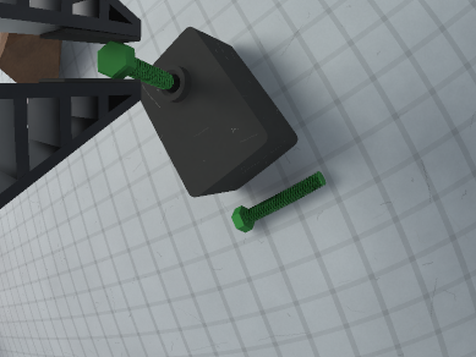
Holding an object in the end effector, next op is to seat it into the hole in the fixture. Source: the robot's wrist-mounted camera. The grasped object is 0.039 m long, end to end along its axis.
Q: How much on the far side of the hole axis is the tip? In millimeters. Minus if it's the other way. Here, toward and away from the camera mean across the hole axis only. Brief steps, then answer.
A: Tip at (166, 81), hole at (170, 82)
Gap along the axis ≈ 5.2 mm
Pushed straight in, it lands at (175, 83)
Its miss has a component of 5.7 px towards the camera
Scale that way ≈ 2.05 px/mm
Offset = 5.7 / 2.05 = 2.8 mm
=> -2.8
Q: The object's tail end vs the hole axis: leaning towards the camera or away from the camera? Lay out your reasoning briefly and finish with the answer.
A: If it were straight, the object would be seen about 42° from end-on
It's seen about 23° from end-on
Its tail end leans 42 - 23 = 19° towards the camera, so its tip points away from the camera
=> Towards
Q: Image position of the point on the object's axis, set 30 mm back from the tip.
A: (127, 64)
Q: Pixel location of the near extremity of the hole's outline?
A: (177, 84)
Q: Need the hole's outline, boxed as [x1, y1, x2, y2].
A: [162, 73, 178, 92]
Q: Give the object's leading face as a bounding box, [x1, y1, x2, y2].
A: [159, 73, 174, 89]
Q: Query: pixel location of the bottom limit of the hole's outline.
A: (167, 92)
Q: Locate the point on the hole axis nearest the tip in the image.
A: (160, 80)
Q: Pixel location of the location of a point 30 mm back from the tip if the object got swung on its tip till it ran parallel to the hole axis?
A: (100, 64)
